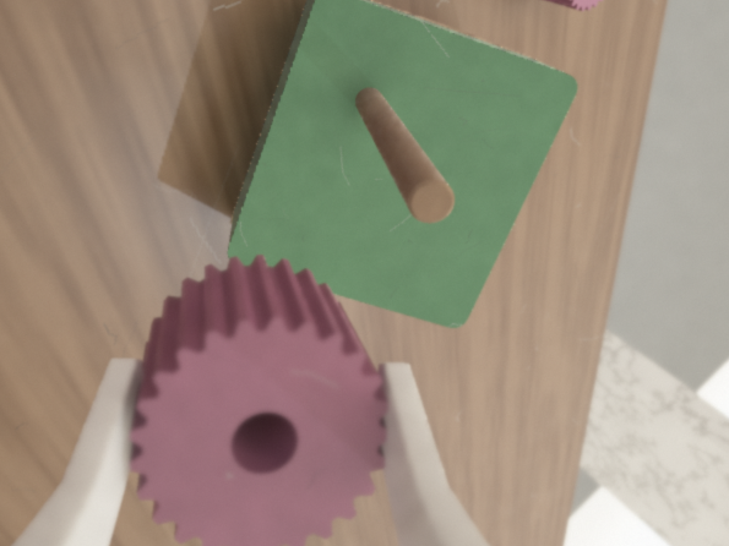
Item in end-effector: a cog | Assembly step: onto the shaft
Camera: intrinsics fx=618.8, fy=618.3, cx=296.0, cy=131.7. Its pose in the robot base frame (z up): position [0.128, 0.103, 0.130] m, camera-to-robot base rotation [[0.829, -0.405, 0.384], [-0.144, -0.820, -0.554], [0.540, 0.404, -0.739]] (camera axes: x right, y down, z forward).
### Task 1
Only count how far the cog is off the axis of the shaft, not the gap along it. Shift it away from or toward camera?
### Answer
Toward
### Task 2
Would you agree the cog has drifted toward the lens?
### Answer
No
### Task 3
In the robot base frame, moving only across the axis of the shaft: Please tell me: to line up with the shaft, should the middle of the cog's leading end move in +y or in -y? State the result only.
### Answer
+y
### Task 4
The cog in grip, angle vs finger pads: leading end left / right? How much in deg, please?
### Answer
left, 7 degrees
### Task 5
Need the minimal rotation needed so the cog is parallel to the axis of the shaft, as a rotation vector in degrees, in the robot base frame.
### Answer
[5, -8, 5]
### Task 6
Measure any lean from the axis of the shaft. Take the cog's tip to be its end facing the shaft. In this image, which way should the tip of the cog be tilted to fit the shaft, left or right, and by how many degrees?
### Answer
Right, 8 degrees
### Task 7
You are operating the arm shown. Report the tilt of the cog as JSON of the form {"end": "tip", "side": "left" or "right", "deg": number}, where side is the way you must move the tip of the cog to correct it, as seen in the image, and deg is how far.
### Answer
{"end": "tip", "side": "right", "deg": 8}
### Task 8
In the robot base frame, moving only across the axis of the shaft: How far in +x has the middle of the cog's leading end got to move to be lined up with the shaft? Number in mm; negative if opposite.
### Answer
+25.8
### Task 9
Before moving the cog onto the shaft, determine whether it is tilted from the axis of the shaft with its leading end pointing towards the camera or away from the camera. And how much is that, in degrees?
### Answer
away, 6 degrees
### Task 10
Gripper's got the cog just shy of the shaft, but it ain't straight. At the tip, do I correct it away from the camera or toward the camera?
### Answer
Toward
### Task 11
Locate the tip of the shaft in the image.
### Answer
(432, 202)
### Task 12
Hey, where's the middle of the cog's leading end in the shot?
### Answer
(250, 353)
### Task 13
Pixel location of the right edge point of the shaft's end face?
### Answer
(452, 198)
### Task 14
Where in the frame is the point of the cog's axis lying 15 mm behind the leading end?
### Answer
(261, 423)
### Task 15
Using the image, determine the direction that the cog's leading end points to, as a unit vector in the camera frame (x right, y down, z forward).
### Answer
[-0.15, -0.15, 0.98]
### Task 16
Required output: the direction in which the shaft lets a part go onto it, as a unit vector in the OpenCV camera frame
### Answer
[-0.03, -0.28, 0.96]
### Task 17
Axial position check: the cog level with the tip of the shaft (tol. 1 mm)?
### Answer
no
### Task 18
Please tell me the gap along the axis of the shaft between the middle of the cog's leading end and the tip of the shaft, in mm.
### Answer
9.9 mm
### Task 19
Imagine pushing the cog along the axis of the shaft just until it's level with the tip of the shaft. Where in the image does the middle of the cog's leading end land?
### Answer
(253, 310)
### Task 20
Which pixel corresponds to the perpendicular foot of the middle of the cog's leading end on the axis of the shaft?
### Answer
(451, 234)
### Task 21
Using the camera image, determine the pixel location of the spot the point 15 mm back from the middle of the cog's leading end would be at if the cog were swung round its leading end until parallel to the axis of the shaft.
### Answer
(245, 441)
